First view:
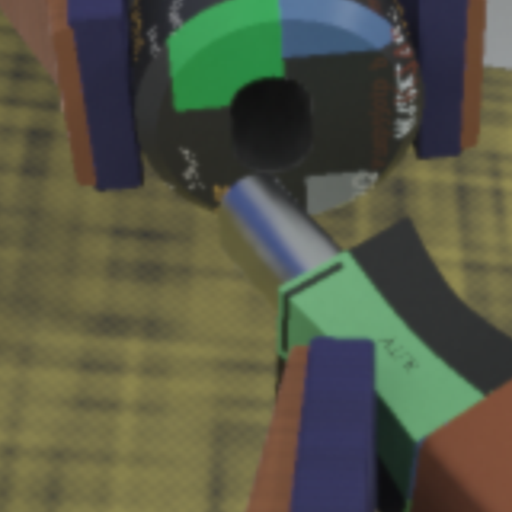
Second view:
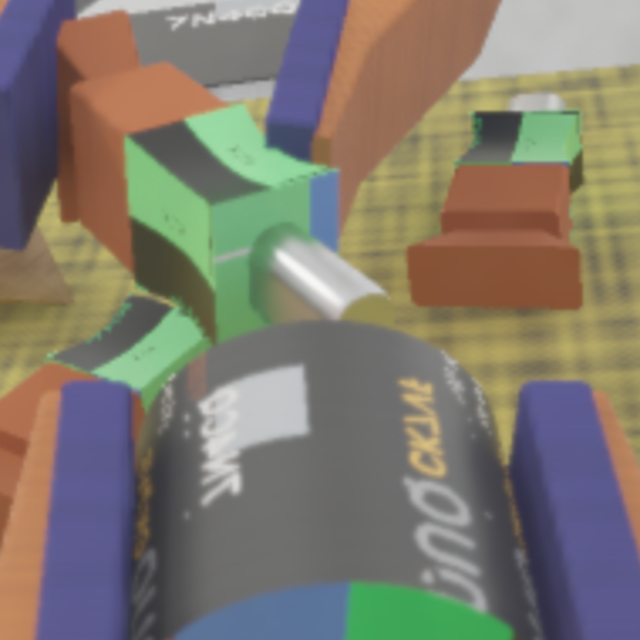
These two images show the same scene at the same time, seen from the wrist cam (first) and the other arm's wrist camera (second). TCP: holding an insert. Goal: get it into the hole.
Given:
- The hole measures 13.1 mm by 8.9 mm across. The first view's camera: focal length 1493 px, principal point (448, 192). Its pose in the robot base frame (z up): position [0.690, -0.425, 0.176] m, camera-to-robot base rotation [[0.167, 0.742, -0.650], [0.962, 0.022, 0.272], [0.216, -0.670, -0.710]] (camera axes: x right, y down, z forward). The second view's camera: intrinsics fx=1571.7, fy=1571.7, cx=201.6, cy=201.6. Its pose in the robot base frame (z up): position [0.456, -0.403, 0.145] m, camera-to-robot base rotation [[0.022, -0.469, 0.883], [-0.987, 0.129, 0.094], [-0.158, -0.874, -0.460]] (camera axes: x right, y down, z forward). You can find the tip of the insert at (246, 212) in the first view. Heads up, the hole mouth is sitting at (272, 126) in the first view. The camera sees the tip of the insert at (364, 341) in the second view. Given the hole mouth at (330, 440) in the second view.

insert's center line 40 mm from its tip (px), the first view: (493, 482)
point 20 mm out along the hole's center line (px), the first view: (293, 244)
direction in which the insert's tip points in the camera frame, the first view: [-0.63, -0.62, 0.47]
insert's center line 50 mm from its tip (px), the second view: (138, 156)
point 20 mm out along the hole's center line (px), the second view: (317, 301)
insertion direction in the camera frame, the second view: [0.00, 0.59, -0.81]
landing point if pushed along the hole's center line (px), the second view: (376, 441)
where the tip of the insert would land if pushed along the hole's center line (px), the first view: (234, 131)
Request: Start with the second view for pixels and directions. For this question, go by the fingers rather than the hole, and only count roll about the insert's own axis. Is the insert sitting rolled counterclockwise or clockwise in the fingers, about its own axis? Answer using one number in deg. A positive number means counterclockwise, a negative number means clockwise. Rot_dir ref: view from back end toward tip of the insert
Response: -5
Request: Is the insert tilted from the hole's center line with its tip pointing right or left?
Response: right
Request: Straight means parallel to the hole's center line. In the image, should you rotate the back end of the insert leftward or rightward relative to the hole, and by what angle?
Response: Rightward, 30°
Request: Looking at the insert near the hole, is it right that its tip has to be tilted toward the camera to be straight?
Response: No
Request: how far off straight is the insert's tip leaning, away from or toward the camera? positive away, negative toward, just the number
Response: -5°
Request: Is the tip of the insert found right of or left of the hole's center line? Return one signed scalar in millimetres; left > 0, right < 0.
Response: -4.2
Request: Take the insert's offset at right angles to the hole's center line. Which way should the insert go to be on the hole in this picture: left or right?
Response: left
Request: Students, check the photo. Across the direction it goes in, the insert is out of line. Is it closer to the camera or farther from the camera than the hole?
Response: Farther
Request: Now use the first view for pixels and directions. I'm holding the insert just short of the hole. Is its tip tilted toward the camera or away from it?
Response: Toward the camera.
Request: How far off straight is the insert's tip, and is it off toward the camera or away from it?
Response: 12°, toward the camera
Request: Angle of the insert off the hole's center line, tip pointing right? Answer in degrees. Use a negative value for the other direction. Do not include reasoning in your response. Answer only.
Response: -28
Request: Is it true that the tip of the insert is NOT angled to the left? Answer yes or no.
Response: no
